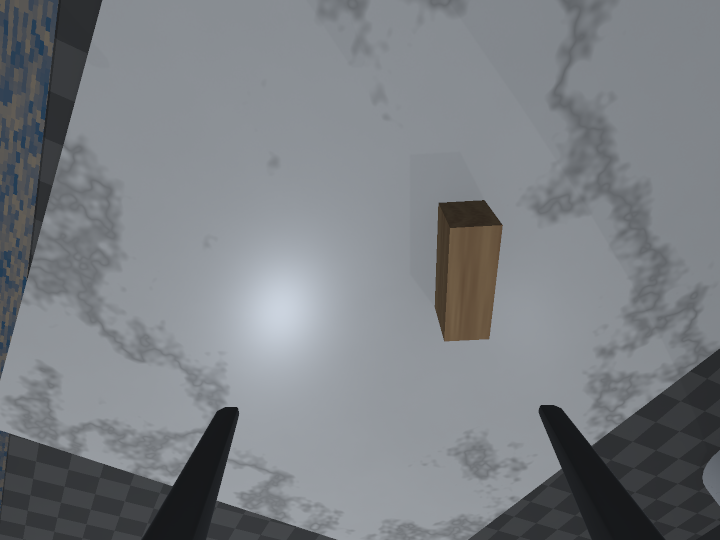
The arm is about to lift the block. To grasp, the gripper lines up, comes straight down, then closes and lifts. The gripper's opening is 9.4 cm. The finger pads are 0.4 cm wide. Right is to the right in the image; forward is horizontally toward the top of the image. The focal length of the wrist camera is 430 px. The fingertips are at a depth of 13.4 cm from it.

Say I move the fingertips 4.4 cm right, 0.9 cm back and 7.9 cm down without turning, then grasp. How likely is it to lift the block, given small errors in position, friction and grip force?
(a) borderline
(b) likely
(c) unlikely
a
